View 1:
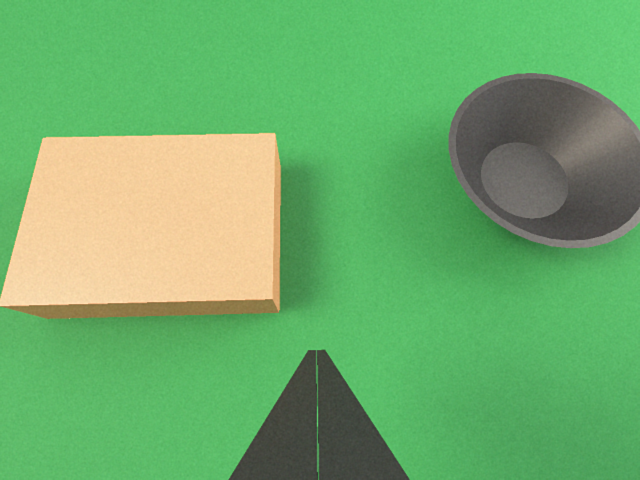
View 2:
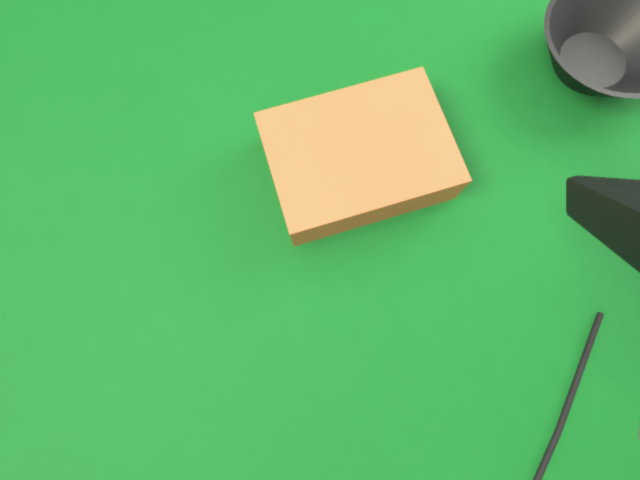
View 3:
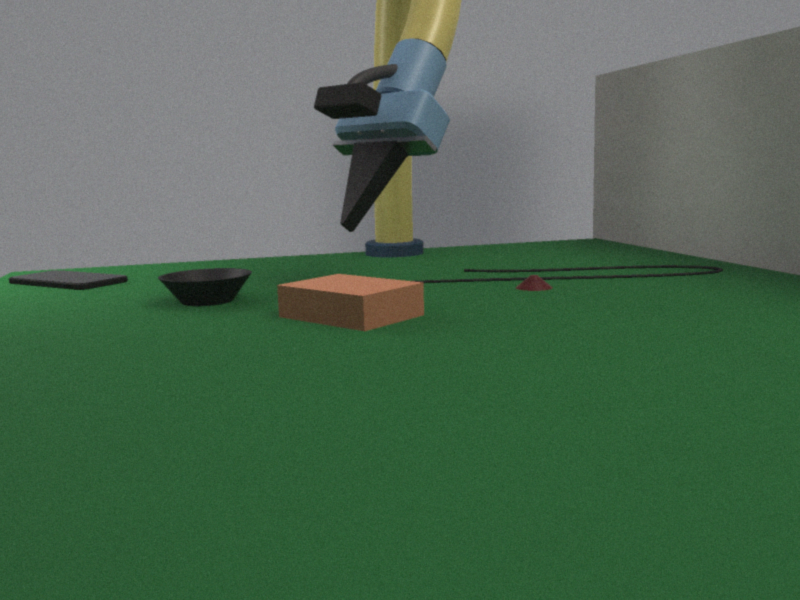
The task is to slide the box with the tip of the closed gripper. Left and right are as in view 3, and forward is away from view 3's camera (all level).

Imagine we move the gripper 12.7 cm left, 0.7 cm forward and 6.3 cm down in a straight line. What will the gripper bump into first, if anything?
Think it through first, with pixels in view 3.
Path of the gripper's tip: (346, 228) to (230, 290)
Height above the table: 7.3 cm to 1.0 cm
After 10.9 cm, a finger hits the bowl at (251, 272).
Answer: The bowl
